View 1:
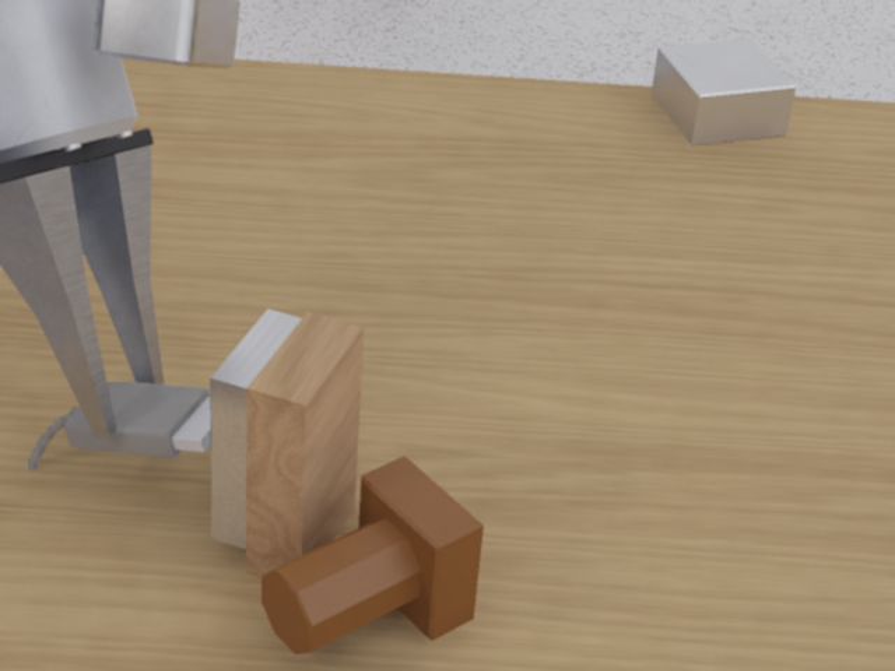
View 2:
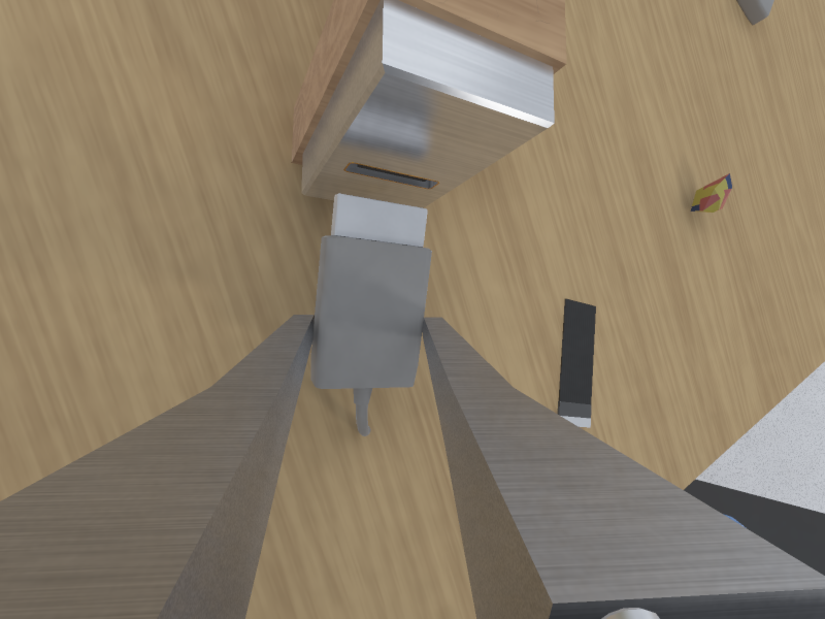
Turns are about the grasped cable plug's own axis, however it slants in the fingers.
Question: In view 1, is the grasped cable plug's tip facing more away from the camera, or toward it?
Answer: Toward

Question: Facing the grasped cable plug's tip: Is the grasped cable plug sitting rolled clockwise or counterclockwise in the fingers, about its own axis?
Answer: Counterclockwise

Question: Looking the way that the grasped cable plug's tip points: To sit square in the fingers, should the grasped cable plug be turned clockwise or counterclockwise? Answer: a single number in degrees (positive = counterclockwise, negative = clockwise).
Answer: 18
